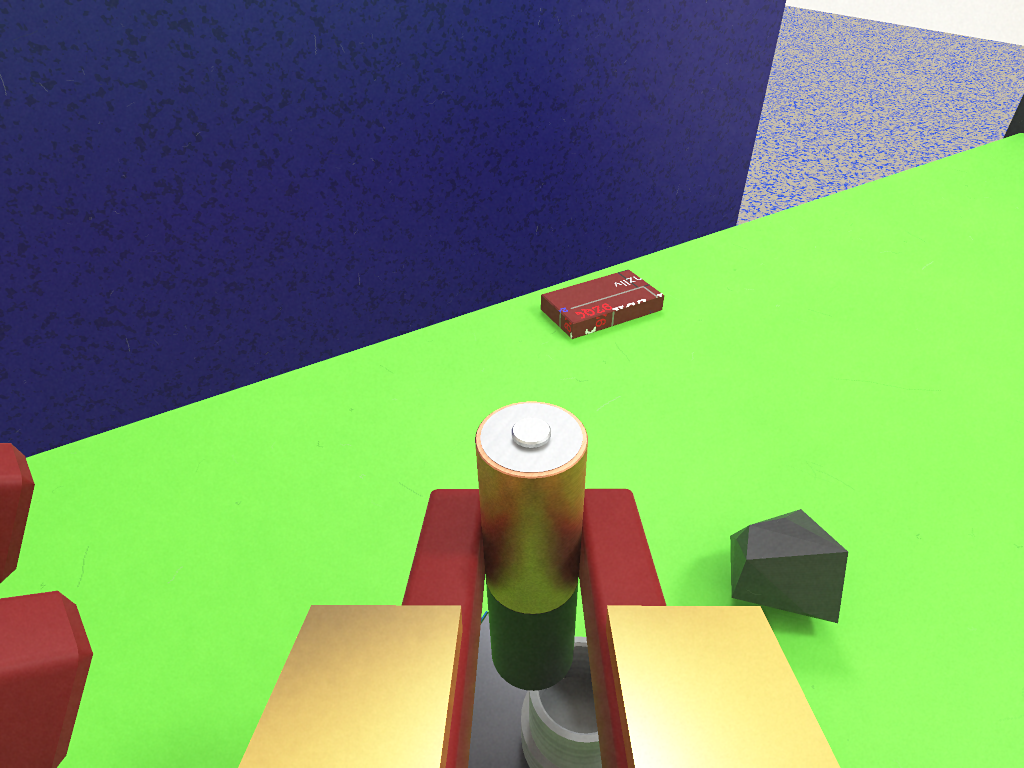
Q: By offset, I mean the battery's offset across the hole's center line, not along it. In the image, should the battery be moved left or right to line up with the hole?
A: Right

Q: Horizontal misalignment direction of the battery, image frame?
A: left
